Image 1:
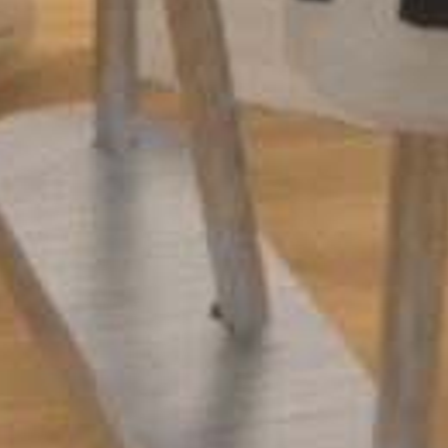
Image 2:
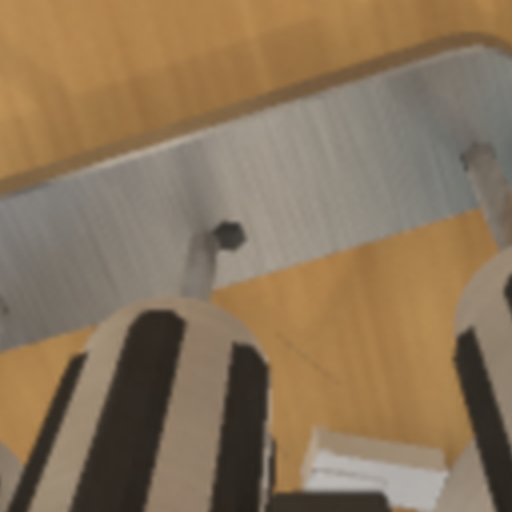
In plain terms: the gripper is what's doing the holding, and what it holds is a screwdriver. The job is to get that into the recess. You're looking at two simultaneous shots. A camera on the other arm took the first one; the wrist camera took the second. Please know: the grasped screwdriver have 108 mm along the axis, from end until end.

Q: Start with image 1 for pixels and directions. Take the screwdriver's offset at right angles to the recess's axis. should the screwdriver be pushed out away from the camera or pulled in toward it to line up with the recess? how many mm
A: pushed out away from the camera, 3 mm
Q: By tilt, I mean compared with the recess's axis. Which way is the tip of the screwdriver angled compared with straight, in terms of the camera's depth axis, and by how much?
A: Away from the camera, 5°
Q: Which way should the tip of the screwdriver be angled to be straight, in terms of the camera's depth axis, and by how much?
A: Toward the camera, 5°
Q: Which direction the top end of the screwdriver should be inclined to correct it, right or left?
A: It should be inclined to the right.
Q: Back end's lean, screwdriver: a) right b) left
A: b
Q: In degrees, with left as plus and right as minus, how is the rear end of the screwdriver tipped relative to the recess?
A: +10°
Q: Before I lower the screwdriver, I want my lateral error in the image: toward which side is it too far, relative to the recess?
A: The right.
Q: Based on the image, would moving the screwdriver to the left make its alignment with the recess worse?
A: No
